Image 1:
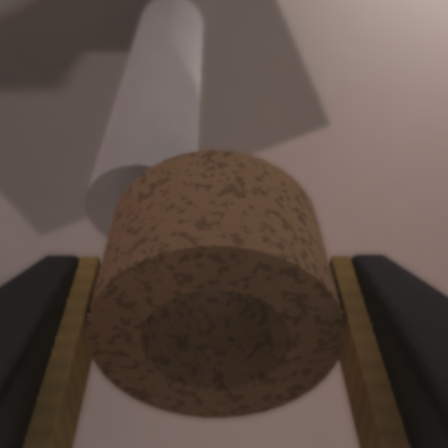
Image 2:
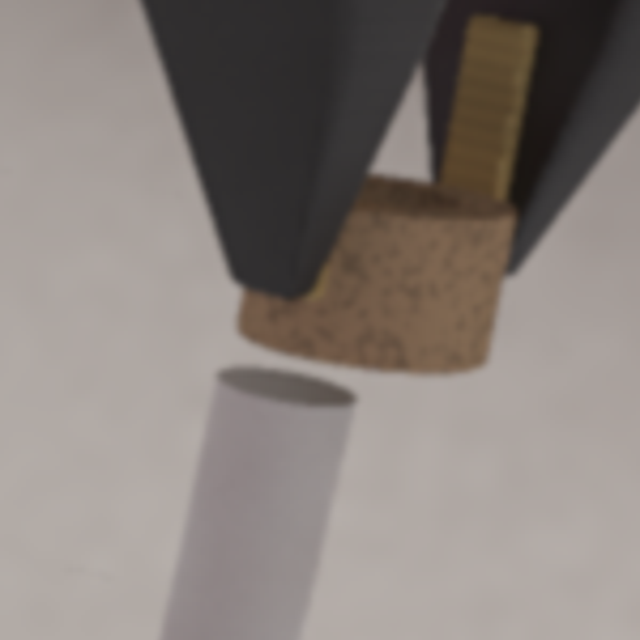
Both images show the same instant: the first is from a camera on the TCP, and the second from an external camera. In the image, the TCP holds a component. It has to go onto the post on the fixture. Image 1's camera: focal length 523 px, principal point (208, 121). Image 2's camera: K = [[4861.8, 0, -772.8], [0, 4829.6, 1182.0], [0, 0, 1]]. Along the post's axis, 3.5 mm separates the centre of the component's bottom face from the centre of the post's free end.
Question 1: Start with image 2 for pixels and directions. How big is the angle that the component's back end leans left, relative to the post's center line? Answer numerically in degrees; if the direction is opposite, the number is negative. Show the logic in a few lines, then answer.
Leading end at (360, 346)
10 mm back along its center line: (379, 242)
If it were straight, that would be at (384, 243)
The difference has a component of 4.8 px left
At about 10.8 px/mm, that's 4.8 / 10.8 = 0.4 mm
Its back end leans asin(0.4 / 10) = 2° that way, so its leading end points right
Answer: 2

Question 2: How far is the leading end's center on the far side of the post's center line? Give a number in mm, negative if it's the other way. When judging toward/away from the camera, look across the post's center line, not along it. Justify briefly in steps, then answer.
Image 2: leading end at (360, 346), post at (286, 386)
Image 1: leading end at (214, 234), post at (140, 208)
Let g be the gap along the axis, d the offset away from image 2's camera, and s the offset to the right in image 2
s ≈ 5.9 mm
In image 2 it looks 5.0 mm out along the axis: 0.97 g + 0.22 d = 5.0
In image 1 it looks 1.6 mm out along the axis: 0.68 g - 0.54 d + 0.5 s = 1.6
Solving: g = 3.6 mm, d = 7.0 mm
Answer: 7.0

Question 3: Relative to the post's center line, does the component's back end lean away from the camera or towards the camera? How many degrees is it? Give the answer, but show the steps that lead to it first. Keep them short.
If it were straight, the component would be seen about 78° from end-on
It's seen about 80° from end-on
Its back end leans 80 - 78 = 2° away from the camera, so its leading end points towards the camera
Answer: Away, 2°
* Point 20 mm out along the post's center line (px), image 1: (114, 362)
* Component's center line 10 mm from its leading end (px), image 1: (215, 303)
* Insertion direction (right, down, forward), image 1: [0.01, -0.54, 0.84]
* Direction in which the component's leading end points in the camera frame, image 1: [0.01, -0.49, 0.87]
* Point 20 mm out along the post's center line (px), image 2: (332, 178)
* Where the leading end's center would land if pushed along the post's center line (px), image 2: (352, 382)
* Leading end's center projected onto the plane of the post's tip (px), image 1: (214, 213)

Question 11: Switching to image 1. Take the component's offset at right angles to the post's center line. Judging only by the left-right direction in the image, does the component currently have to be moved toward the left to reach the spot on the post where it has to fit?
Yes

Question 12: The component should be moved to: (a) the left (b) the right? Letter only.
a
